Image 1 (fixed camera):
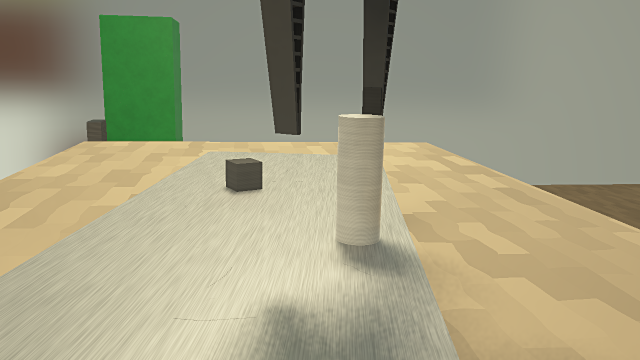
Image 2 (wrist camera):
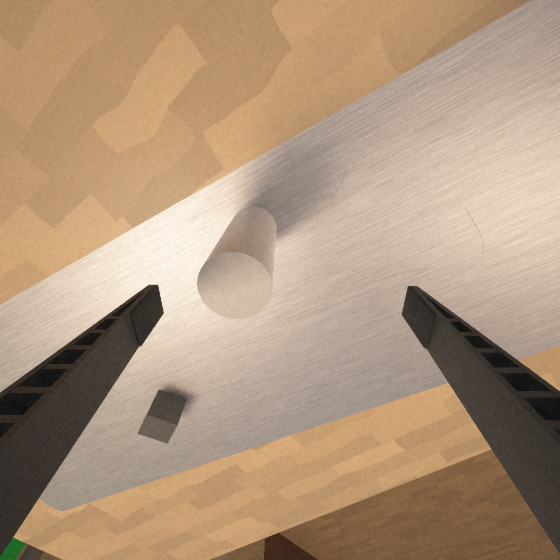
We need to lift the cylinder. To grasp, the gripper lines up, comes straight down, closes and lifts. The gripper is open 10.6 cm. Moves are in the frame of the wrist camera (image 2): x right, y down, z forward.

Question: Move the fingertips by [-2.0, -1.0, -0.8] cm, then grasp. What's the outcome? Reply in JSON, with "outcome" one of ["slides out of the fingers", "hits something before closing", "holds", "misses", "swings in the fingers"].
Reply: {"outcome": "holds"}

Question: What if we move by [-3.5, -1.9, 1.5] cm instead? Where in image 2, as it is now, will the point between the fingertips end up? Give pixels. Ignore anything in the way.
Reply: [210, 258]

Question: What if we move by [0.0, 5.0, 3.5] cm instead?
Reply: [281, 384]

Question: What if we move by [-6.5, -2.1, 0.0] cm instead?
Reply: [132, 251]

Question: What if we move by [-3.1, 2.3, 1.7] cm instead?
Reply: [219, 343]
